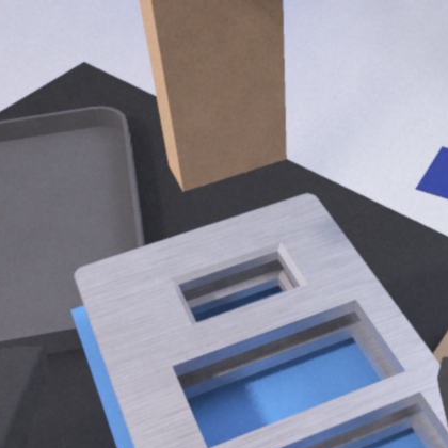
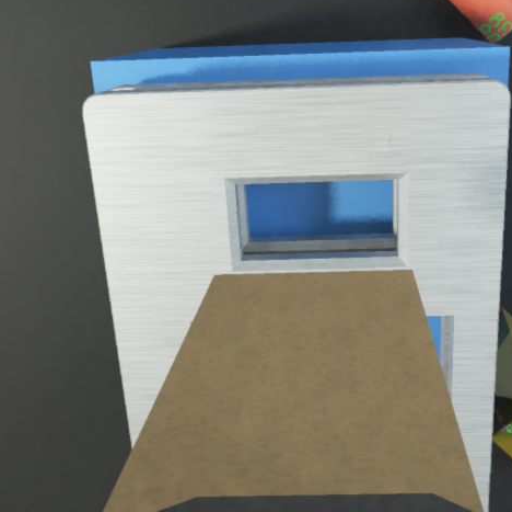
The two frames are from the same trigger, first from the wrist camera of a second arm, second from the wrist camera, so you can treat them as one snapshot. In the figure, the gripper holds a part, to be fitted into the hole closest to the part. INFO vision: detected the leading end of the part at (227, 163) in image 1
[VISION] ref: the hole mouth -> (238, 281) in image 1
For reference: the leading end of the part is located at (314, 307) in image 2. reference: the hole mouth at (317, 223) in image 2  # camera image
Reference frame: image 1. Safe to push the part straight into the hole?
Yes. It's lined up and straight, so push it straight in.

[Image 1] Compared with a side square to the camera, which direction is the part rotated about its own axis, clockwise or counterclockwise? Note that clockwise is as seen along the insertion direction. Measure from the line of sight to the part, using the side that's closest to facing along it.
counterclockwise
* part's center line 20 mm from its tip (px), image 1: (221, 104)
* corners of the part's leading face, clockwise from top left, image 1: (169, 166), (269, 135), (286, 159), (183, 192)
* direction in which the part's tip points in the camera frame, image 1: [0.06, 0.63, 0.77]
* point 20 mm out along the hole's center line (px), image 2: (315, 251)
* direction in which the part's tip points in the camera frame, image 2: [0.02, -0.33, 0.95]
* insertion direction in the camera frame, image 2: [0.02, -0.33, 0.95]
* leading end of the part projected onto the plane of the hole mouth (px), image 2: (320, 220)
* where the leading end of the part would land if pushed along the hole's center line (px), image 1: (239, 279)
